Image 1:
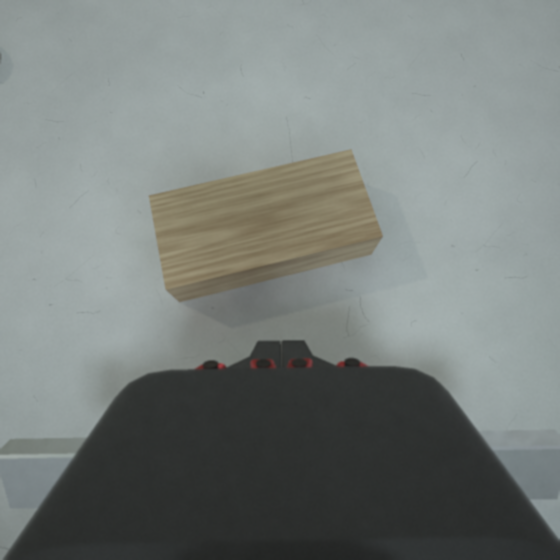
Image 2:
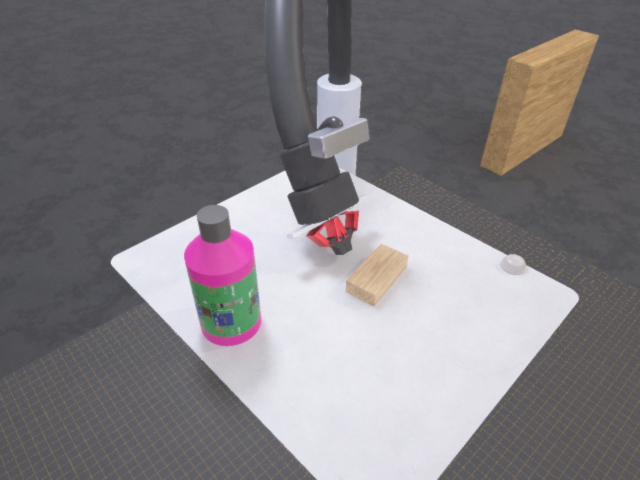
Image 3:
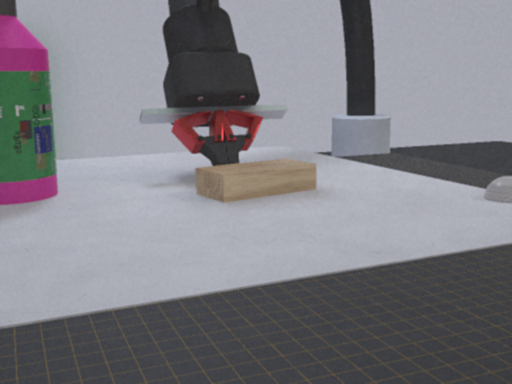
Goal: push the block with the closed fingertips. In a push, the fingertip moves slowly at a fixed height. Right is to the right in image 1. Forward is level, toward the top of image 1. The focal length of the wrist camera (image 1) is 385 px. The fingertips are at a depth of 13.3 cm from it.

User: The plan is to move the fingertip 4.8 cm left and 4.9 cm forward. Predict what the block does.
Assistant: It slides, and turns clockwise by about 35° (seen from above).

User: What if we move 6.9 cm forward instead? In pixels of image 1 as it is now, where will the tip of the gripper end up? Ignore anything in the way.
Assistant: [281, 184]
